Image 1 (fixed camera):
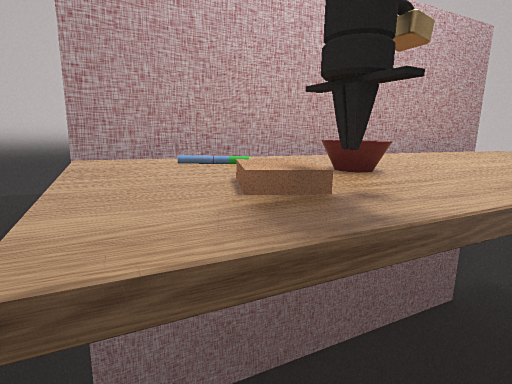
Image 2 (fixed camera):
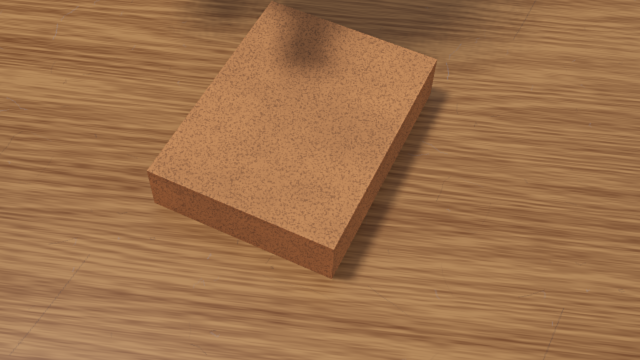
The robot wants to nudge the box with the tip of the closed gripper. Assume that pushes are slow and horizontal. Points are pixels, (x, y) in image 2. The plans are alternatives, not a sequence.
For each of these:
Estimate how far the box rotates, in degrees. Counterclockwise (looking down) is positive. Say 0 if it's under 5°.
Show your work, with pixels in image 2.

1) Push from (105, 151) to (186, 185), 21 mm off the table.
Center of mass: (299, 129)
Looking along the push, its line passes 57 mm right of the center of mass.
Pushing on the right turns it counterclockwise.
Answer: 12

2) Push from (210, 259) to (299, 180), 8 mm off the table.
Center of mass: (299, 129)
Looking along the push, its line passes 18 mm right of the center of mass.
Pushing on the right turns it counterclockwise.
Answer: 13

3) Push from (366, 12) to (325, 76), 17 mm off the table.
Center of mass: (299, 129)
Looking along the push, its line passes 1 mm right of the center of mass.
That leaves almost no lever to turn it.
Answer: 0
